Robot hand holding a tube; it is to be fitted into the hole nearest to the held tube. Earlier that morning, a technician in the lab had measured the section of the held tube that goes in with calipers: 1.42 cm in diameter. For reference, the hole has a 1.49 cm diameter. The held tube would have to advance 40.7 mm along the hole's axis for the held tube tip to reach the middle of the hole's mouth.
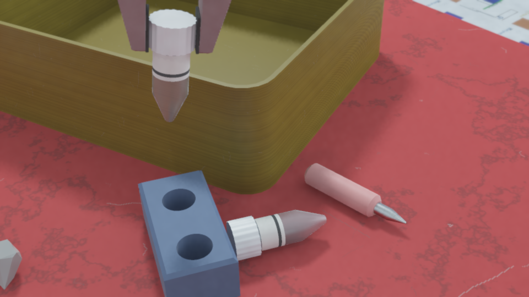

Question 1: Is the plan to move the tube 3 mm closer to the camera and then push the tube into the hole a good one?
No. Tilt the tube's upper end 8° left, pivoting on its bottom. Then make that move, and push it straight in.
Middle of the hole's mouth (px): (178, 199)
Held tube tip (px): (169, 119)
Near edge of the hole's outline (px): (180, 210)
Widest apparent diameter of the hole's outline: 34 px
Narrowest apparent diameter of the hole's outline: 22 px
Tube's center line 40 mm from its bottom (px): (172, 28)
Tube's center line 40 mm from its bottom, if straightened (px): (157, 30)
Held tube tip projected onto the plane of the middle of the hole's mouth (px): (179, 194)
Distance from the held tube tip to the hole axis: 3 mm
